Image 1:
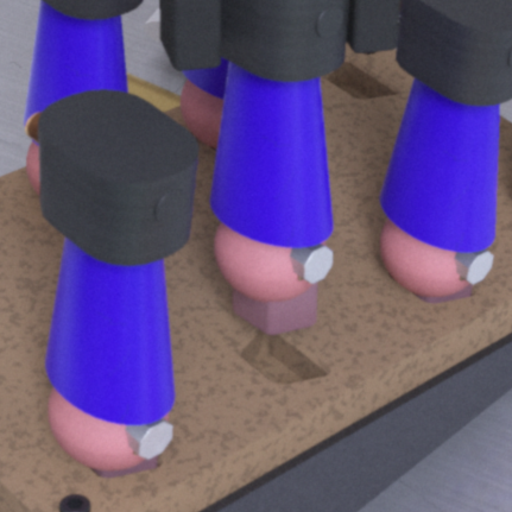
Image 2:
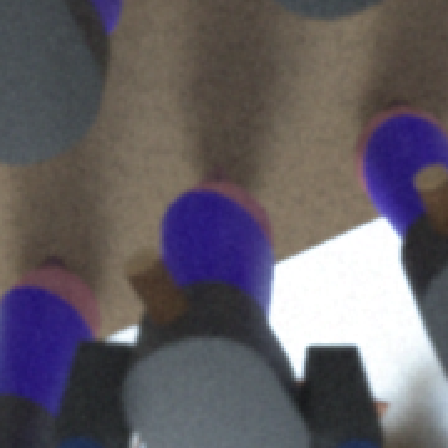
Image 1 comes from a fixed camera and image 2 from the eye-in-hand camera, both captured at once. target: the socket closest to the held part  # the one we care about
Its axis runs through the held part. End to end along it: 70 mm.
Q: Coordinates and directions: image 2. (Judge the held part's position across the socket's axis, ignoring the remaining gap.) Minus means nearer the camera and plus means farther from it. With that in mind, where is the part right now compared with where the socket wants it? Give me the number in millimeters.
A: -6.3 mm

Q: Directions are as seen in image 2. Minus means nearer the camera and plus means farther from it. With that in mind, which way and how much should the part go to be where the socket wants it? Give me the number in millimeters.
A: +6.3 mm

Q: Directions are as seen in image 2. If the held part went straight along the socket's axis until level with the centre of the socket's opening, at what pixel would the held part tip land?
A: [218, 196]

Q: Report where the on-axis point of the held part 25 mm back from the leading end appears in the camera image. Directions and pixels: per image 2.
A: [218, 264]

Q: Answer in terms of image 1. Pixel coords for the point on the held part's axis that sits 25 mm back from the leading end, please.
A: [271, 197]

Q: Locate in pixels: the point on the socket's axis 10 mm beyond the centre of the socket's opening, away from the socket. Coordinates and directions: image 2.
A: [222, 248]

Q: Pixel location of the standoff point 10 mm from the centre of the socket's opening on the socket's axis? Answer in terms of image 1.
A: [282, 313]

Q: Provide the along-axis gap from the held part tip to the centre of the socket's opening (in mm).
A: 4.9

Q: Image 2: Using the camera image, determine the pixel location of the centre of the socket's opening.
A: [220, 224]

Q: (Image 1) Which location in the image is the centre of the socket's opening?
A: [278, 356]

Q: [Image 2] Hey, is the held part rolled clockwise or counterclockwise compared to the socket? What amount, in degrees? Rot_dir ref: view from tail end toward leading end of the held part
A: 1° counterclockwise

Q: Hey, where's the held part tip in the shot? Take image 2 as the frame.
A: [219, 207]

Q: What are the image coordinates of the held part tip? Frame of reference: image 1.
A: [268, 314]

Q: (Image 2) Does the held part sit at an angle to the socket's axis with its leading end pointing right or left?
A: right

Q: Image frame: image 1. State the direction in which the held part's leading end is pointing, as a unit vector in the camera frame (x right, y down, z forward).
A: [-0.06, 0.85, 0.53]

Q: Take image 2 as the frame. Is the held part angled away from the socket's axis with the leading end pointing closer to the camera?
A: no

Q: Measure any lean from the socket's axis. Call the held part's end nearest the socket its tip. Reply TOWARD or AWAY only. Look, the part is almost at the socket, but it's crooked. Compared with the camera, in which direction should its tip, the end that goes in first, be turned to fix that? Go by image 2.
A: TOWARD

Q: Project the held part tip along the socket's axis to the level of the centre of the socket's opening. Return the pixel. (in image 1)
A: [266, 334]
